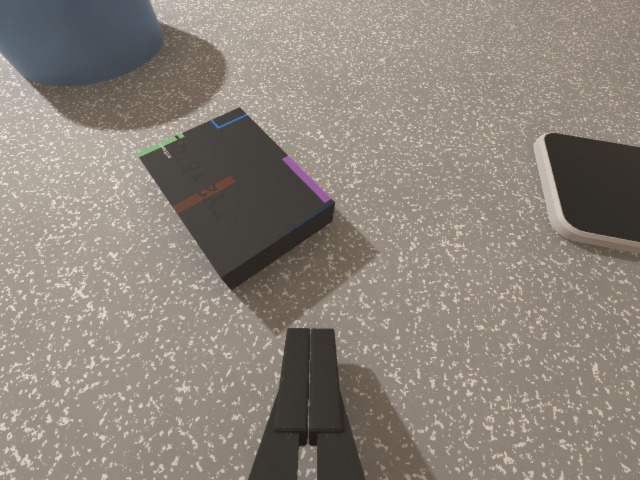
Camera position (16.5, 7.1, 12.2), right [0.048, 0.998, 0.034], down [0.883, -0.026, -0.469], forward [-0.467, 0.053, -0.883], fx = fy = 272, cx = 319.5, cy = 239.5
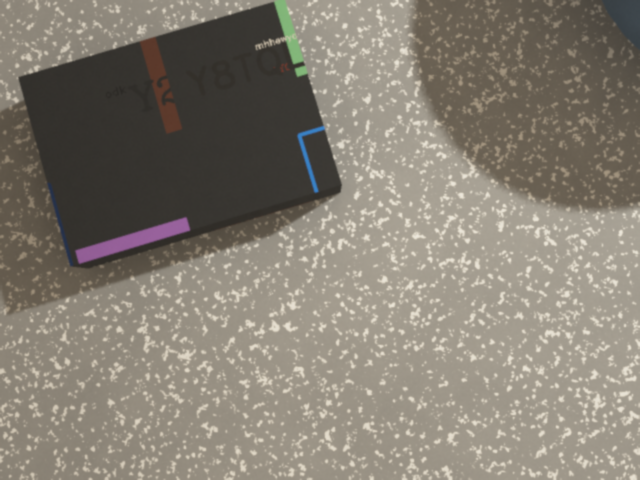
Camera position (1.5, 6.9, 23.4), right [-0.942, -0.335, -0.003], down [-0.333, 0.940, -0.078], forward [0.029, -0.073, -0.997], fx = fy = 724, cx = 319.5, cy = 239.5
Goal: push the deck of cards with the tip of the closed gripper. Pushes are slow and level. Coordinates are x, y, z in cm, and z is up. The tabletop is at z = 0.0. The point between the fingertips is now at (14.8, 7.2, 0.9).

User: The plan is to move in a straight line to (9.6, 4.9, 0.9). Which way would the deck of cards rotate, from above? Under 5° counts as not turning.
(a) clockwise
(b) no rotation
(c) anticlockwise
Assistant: b

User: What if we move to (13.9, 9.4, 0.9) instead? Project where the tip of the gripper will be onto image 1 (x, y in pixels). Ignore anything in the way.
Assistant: (362, 310)

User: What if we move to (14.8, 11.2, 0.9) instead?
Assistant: (408, 330)
